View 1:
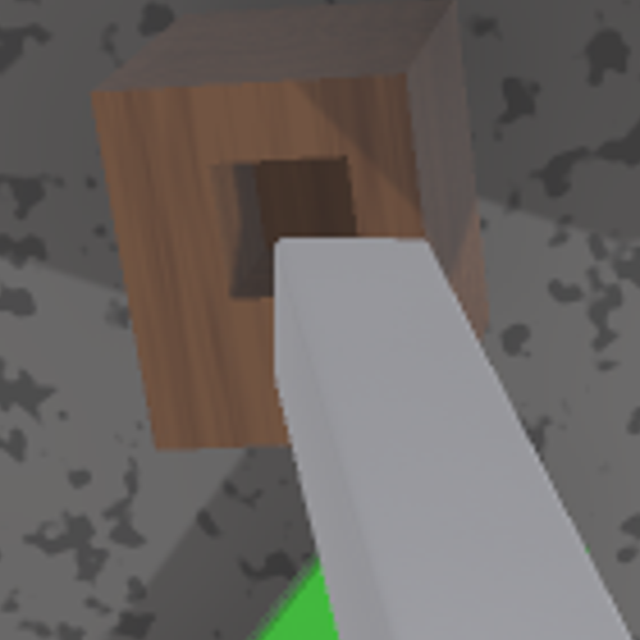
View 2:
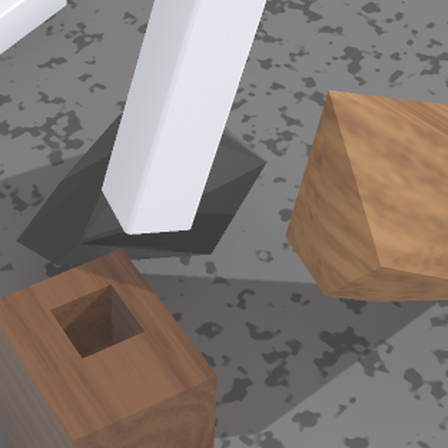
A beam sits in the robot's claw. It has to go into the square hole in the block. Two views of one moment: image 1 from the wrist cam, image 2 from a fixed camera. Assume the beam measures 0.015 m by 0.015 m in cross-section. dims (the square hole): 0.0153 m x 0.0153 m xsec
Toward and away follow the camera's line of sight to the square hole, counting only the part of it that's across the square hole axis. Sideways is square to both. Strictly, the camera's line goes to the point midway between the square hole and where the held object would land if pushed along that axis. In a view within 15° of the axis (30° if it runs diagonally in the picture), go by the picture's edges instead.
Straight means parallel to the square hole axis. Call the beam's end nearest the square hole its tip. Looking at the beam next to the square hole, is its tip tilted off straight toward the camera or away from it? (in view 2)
Its tip is tilted off toward the camera.

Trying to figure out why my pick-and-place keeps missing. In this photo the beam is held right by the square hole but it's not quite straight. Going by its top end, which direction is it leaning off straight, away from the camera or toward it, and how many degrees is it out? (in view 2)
Away from the camera, 7°

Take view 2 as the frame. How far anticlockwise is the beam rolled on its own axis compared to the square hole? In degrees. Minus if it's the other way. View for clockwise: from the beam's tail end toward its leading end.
-8

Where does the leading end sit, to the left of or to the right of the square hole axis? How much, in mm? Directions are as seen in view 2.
right, 11 mm

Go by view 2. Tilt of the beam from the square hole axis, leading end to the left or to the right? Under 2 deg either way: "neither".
left

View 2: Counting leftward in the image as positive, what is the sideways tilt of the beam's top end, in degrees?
-14°

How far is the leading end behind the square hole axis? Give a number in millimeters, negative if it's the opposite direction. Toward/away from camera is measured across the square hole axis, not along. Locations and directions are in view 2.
+5
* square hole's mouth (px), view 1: (287, 229)
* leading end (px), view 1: (352, 313)
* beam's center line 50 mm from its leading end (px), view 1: (420, 500)
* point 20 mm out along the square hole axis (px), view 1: (251, 283)
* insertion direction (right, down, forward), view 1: [0.03, -0.46, 0.89]
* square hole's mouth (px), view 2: (97, 320)
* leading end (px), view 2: (145, 208)
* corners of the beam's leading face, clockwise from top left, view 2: (100, 187), (164, 183), (192, 229), (126, 234)
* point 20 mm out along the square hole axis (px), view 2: (94, 258)
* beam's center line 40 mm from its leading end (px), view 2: (194, 48)
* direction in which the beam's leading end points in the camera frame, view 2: [-0.19, 0.81, 0.56]
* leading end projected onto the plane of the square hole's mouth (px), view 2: (146, 302)
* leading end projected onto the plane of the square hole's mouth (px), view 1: (396, 229)
